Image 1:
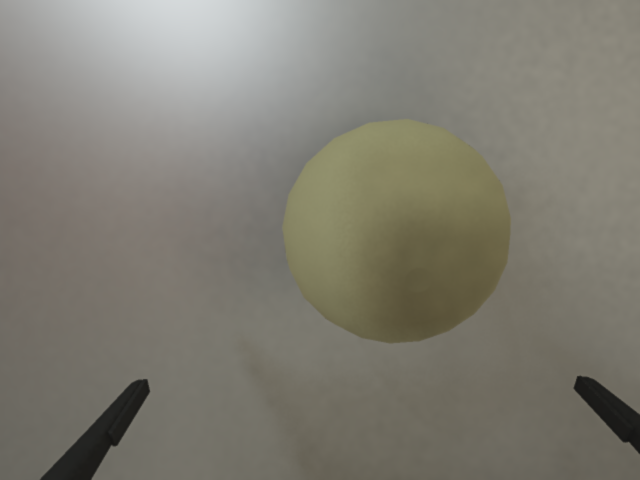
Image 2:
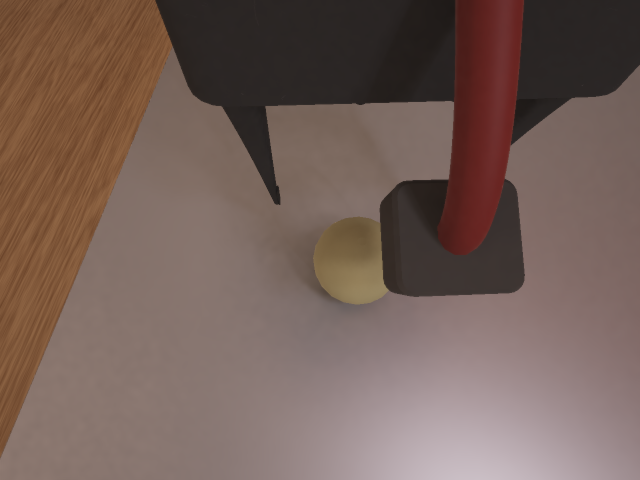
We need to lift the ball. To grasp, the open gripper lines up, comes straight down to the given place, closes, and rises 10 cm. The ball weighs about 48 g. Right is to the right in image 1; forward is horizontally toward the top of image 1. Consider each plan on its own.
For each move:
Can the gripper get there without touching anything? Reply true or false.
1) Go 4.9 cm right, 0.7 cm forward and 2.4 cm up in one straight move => true
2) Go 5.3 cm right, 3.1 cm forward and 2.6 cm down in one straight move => false
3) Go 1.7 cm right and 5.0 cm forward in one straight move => true
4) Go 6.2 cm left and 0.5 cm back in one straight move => true
